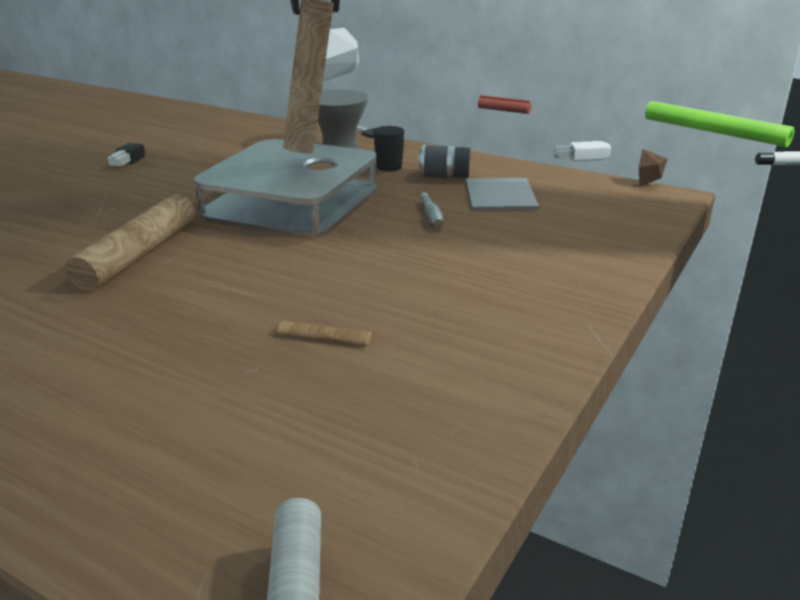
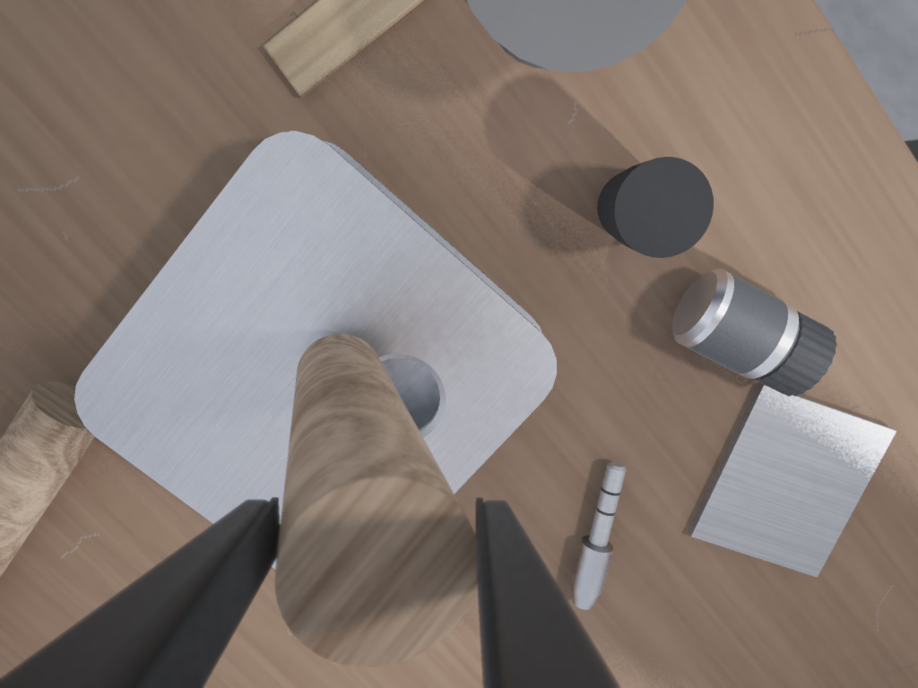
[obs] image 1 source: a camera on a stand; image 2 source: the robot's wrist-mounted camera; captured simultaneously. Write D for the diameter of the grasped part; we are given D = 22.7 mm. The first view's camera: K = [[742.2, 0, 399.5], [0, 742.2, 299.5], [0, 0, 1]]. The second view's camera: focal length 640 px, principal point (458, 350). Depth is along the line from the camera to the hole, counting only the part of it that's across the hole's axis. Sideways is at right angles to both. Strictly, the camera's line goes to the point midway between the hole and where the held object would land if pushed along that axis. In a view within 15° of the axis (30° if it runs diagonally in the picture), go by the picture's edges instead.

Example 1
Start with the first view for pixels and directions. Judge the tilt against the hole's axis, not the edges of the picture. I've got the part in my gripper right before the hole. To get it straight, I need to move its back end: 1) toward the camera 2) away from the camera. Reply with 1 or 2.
1
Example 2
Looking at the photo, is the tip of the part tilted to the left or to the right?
To the left.
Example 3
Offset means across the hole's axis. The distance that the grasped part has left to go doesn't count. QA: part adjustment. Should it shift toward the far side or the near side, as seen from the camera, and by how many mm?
Near side, 6.7 mm
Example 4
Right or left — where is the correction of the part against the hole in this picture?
Right
